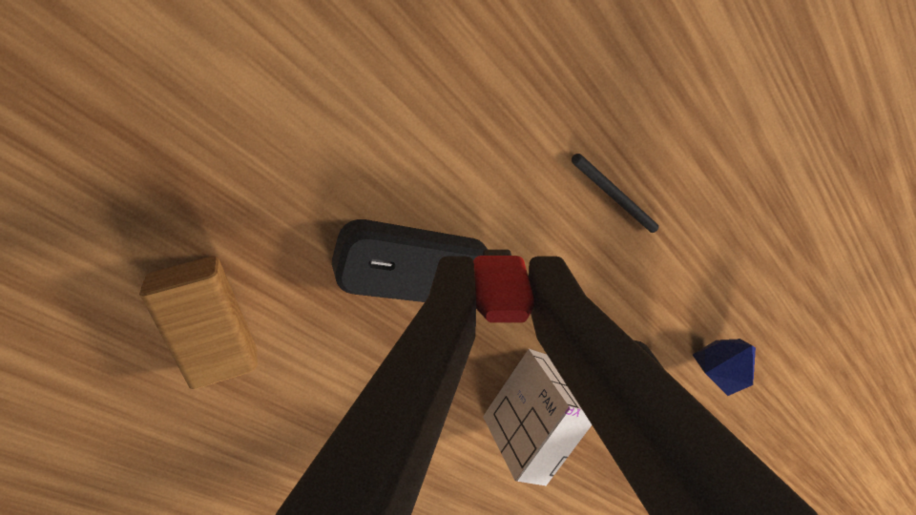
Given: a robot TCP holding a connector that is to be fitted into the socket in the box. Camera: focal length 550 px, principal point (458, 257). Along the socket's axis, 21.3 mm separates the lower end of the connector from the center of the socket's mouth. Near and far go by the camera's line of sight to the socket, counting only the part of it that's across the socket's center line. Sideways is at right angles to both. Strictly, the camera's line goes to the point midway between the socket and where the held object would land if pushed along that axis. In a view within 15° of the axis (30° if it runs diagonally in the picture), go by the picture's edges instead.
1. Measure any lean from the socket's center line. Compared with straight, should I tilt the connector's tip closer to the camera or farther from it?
Closer to the camera.
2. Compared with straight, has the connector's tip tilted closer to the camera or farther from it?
Farther from the camera.
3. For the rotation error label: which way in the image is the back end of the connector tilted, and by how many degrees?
Left, 14°
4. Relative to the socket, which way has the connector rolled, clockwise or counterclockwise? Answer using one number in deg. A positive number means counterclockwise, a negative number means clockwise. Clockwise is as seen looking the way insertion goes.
18
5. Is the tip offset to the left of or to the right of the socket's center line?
right
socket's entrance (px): (382, 265)
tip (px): (496, 252)
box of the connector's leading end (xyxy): [483, 248, 510, 256]
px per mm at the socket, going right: 3.1
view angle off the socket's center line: 31°
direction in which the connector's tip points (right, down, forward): [0.00, -0.42, 0.91]
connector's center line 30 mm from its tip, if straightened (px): (541, 307)
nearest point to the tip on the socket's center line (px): (396, 300)
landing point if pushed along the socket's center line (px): (472, 223)
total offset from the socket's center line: 0.0323 m
